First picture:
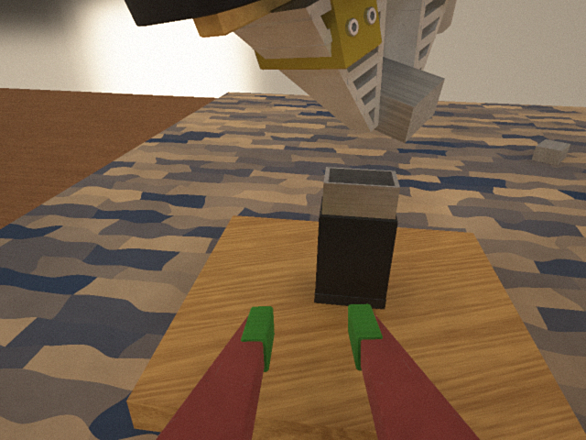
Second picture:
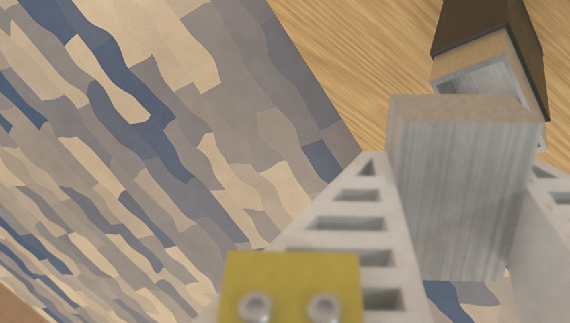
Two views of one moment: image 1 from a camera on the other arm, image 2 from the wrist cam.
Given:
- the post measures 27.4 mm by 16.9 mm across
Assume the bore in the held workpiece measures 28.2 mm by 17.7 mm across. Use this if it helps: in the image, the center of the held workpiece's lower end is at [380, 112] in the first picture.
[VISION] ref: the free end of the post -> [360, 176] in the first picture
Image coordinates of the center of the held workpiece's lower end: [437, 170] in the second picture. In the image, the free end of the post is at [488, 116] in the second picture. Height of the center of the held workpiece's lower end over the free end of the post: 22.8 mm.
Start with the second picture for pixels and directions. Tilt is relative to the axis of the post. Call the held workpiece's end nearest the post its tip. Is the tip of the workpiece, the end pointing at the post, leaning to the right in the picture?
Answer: No
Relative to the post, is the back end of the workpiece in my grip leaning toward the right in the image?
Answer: Yes
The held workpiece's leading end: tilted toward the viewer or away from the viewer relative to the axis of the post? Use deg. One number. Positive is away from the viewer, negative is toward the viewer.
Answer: 11
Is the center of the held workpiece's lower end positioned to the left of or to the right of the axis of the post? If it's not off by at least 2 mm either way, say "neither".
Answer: left
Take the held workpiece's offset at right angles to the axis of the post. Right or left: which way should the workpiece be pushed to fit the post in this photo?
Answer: It should be pushed to the right.
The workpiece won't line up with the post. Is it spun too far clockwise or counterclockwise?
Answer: It's spun 32° too far clockwise.
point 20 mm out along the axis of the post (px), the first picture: [366, 124]
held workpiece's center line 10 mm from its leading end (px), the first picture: [384, 87]
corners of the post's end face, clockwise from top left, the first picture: [325, 166], [395, 170], [400, 187], [323, 182]
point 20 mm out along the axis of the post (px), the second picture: [485, 170]
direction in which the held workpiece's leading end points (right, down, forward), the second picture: [0.06, -0.46, 0.89]
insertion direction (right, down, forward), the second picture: [0.34, -0.61, 0.71]
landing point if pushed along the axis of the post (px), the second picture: [447, 109]
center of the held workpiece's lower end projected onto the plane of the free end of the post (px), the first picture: [373, 170]
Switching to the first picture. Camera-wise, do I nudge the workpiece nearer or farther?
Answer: nearer
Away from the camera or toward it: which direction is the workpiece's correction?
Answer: Toward the camera.
